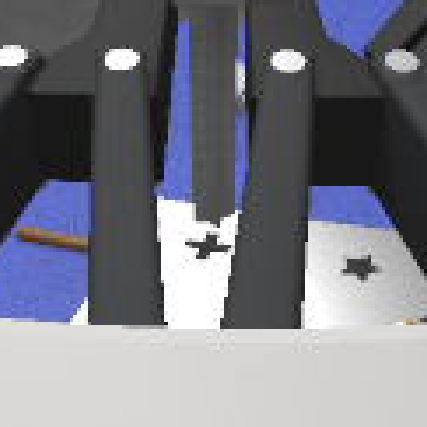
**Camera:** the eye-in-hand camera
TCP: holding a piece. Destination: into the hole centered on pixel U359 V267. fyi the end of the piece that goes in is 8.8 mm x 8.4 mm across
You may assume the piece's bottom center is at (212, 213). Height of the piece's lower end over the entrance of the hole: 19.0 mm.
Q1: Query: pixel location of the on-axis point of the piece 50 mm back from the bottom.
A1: (210, 18)

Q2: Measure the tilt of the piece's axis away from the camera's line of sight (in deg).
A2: 42 degrees

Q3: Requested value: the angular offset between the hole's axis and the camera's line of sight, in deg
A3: 50 degrees

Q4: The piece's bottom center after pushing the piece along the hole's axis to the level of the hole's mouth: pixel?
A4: (215, 280)

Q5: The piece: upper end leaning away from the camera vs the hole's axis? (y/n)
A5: No

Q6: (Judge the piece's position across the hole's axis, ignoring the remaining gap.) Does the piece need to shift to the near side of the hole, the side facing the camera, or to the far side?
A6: far

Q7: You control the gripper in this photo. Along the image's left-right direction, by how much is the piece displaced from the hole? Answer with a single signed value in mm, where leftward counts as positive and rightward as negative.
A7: +32 mm

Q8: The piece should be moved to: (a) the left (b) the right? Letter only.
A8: b

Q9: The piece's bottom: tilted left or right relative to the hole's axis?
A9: Left

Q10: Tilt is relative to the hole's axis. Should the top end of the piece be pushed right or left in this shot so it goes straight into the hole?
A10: Left.

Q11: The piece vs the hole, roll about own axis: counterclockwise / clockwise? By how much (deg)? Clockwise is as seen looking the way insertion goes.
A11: Hard to tell from this view: somewhere between 3 degrees clockwise and 30 degrees counterclockwise. I'd look again from closer, or from another side.
